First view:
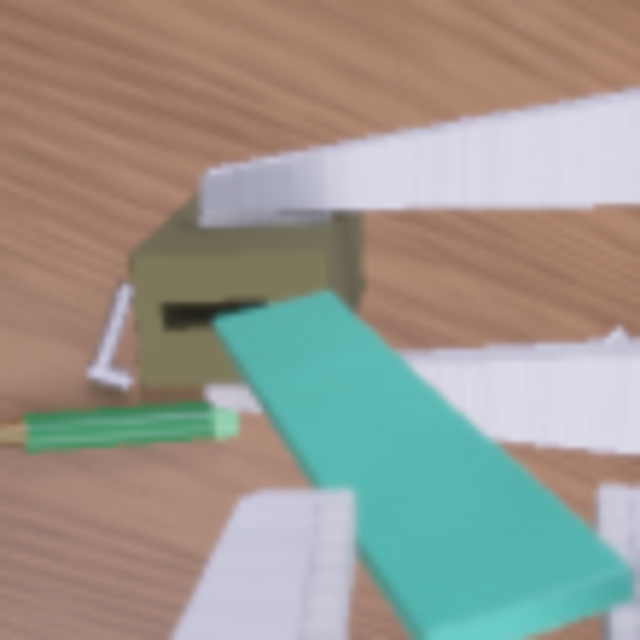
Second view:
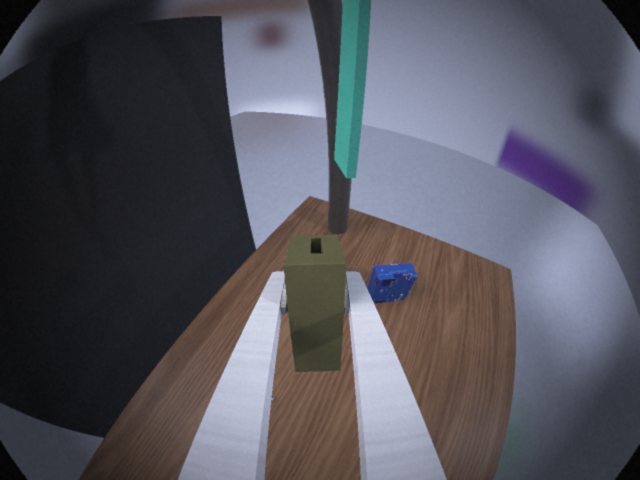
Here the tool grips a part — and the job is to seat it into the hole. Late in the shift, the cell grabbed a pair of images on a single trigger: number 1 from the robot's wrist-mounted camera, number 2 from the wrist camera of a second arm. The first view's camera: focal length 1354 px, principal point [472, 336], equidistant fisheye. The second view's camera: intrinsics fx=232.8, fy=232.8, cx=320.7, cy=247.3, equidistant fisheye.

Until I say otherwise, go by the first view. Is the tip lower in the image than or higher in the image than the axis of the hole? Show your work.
Tip at [273, 315], hole at [214, 315]
Gap along the axis ≈ 30.7 mm
Pushed straight in, it lands at [305, 257]
Its miss has a component of 58.5 px toward the top of the picture
Scale that way ≈ 6.49 px/mm
Offset = 58.5 / 6.49 = 9.0 mm
=> Higher

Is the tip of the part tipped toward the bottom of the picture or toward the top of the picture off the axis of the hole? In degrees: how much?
2 degrees down

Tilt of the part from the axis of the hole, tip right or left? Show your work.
Tip at [273, 315]
50 mm back along its center line: [379, 440]
If it were straight, that would be at [188, 468]
The difference has a component of 187.8 px right
At about 10.78 px/mm, that's 187.8 / 10.78 = 17.4 mm
Its tail end leans asin(17.4 / 50) = 20° that way, so its tip points left
=> Left

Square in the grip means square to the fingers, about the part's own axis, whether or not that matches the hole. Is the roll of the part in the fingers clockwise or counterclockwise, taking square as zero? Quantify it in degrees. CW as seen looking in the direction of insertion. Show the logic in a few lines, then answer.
Across its tip, its midline runs from [215, 329] to [330, 300]
Square in the fingers, that would run from [214, 321] to [331, 309]
So it's rolled about 8° counterclockwise
=> 8 degrees counterclockwise

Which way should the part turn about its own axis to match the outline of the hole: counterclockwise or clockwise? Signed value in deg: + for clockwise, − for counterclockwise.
+8

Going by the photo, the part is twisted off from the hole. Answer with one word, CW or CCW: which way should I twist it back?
CW

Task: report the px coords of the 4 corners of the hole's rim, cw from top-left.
[160, 302], [268, 300], [270, 328], [162, 330]

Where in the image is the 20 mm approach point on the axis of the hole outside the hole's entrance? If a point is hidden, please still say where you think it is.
[186, 356]

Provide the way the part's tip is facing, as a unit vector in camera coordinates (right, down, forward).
[-0.33, -0.24, 0.91]

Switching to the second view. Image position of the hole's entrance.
[316, 245]

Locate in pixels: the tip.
[344, 168]

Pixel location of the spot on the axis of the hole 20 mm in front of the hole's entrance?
[315, 195]

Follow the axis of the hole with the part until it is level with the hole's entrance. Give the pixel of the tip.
[342, 259]

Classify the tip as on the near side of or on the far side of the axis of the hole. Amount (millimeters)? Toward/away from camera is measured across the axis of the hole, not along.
13.8 mm to the near side
